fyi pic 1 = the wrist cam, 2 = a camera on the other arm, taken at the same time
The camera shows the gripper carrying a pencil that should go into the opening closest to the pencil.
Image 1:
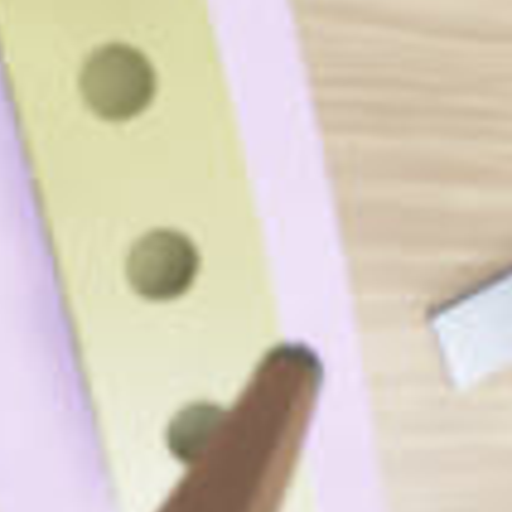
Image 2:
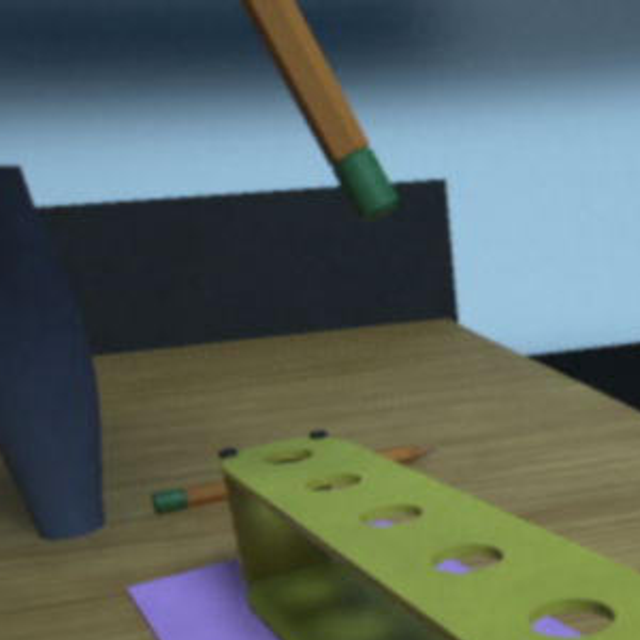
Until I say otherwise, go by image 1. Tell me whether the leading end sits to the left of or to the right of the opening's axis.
Right
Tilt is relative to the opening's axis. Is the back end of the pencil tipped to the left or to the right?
left
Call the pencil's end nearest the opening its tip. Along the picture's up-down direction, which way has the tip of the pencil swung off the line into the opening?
Downward
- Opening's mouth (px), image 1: (162, 265)
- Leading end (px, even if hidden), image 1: (292, 373)
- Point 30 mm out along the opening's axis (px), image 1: (193, 304)
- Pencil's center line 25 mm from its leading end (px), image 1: (274, 408)
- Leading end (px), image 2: (381, 213)
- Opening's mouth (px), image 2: (391, 514)
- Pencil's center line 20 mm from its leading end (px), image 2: (334, 127)
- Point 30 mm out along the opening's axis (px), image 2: (376, 394)
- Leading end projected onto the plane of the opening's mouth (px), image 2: (414, 510)
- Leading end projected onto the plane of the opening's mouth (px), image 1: (191, 262)
